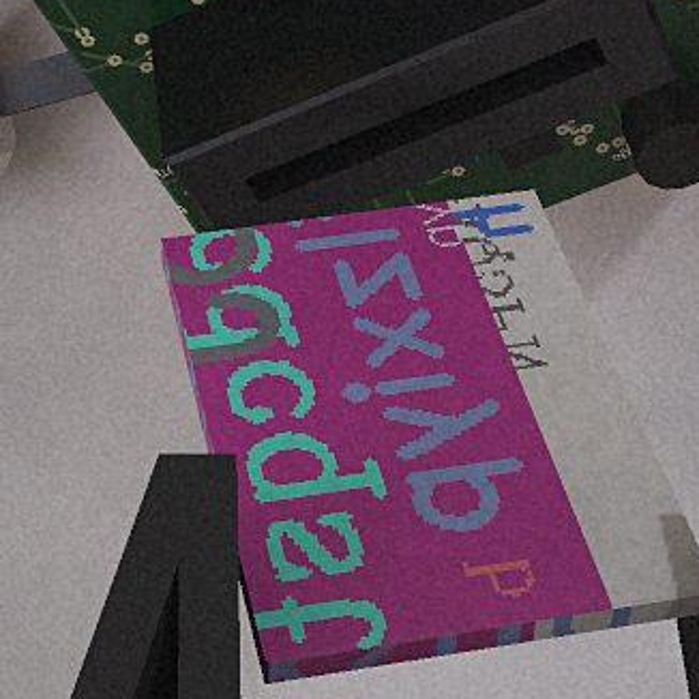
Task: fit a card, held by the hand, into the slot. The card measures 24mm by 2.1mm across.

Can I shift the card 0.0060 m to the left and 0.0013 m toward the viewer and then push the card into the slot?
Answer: Not yet. That move goes the wrong way. Swing the card's rear end 6° to the left, pivoting on its leading end. Twist it 25° anticlockwise, as seen from its rear end. Move the card 0.0060 m to the right and 0.0013 m toward the viewer. Then guide it straight in.
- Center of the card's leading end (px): (348, 223)
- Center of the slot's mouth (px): (423, 122)
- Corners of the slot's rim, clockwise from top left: (243, 179), (595, 36), (608, 63), (259, 203)
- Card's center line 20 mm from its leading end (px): (432, 462)
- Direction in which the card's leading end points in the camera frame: [-0.18, -0.65, 0.74]
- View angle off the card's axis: 45°
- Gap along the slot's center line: 0.0062 m
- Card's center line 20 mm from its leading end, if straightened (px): (399, 474)
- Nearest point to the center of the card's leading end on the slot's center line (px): (439, 188)
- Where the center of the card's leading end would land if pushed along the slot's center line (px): (335, 157)
